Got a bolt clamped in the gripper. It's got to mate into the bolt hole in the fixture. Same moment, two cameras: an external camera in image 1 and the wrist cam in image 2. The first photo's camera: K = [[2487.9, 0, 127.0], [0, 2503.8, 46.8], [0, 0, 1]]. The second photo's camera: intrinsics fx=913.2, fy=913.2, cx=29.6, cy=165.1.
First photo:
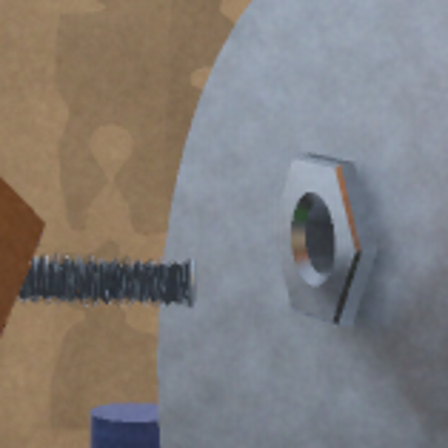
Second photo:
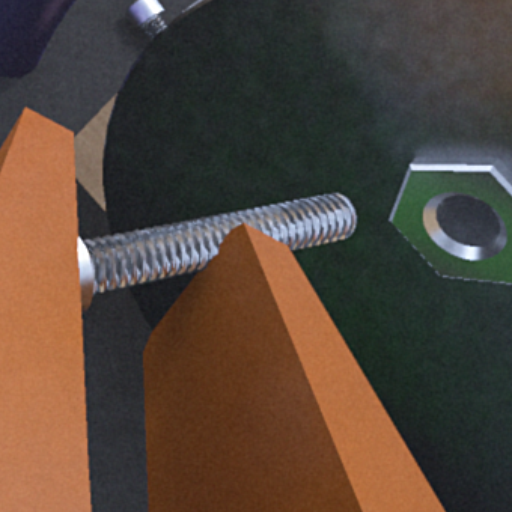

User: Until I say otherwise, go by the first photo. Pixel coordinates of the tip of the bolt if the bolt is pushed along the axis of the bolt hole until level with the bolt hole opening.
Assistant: (265, 279)
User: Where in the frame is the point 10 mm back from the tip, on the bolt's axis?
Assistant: (86, 280)
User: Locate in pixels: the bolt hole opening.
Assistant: (312, 239)
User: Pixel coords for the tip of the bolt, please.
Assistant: (195, 283)
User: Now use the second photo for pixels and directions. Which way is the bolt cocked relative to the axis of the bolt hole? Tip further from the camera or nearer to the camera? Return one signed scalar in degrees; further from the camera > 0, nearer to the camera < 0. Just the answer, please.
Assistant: 10
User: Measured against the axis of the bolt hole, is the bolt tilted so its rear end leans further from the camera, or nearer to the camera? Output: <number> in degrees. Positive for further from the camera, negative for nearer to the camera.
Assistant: -10
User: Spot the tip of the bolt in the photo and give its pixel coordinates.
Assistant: (339, 215)
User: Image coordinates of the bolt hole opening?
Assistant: (463, 226)
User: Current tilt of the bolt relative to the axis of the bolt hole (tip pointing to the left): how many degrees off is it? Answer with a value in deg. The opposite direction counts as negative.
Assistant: -25
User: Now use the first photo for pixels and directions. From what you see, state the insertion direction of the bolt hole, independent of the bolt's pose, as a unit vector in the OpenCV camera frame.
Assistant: [0.91, -0.02, 0.41]
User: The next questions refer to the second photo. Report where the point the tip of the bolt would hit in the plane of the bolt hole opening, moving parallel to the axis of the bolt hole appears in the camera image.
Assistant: (369, 179)
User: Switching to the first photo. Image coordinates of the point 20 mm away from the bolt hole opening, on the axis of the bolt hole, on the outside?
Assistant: (108, 250)
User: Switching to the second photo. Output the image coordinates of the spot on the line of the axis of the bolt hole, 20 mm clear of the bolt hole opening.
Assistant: (379, 347)
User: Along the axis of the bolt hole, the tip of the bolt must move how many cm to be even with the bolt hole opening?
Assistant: 0.7 cm
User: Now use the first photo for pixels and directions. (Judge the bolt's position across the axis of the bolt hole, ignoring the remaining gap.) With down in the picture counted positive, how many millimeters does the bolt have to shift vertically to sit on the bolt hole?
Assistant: -3 mm
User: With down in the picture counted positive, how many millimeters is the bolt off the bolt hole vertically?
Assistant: 3 mm
